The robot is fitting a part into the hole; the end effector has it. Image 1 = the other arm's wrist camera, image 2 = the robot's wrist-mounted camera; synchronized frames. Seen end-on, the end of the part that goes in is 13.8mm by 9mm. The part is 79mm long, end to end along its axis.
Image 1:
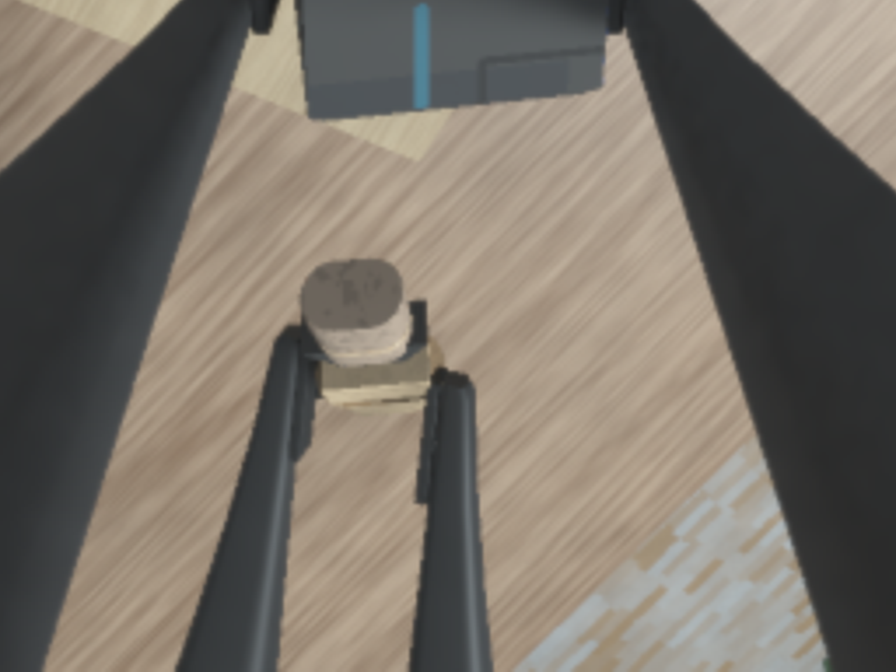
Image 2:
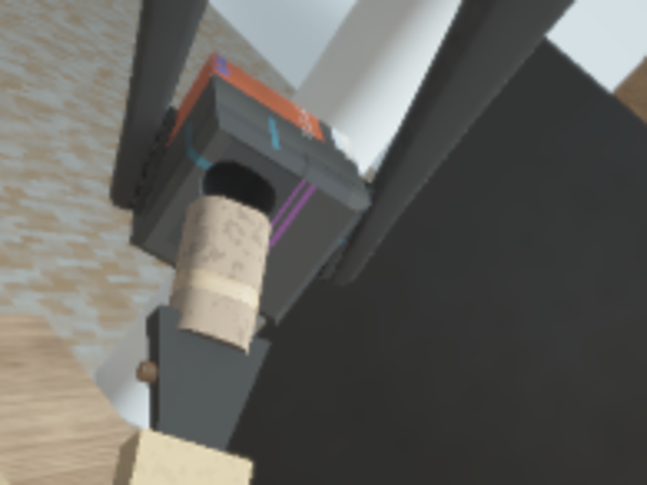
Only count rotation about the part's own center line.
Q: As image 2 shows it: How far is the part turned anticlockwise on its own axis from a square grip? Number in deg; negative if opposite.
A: -21
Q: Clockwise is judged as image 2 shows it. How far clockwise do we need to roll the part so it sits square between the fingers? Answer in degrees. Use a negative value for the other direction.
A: -21
